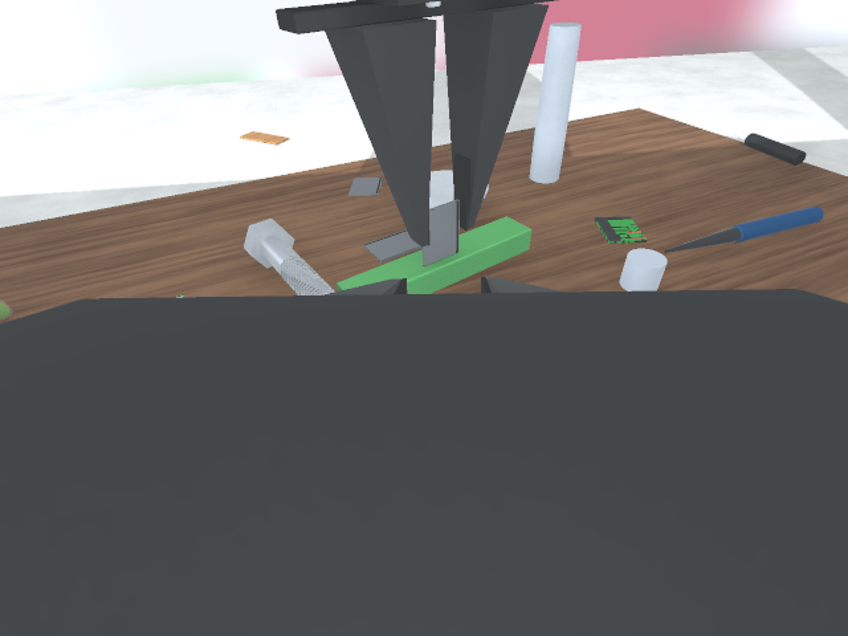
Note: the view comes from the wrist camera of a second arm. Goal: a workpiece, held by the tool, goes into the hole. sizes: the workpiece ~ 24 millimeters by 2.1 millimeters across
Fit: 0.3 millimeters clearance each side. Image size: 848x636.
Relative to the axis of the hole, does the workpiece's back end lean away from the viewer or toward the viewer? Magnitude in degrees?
0°
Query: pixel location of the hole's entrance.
(441, 258)
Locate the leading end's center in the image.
(441, 258)
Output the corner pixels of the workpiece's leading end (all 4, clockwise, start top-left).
(422, 264), (456, 250), (459, 252), (424, 266)
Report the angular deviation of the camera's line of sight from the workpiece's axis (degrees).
57°
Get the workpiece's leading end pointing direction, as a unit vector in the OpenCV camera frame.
[0.04, 0.76, 0.64]
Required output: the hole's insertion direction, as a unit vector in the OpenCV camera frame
[0.04, 0.77, 0.64]
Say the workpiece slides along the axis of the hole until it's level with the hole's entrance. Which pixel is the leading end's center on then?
(441, 258)
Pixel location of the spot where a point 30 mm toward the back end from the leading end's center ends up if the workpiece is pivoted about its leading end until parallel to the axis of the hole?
(440, 209)
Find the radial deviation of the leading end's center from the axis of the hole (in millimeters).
0 mm
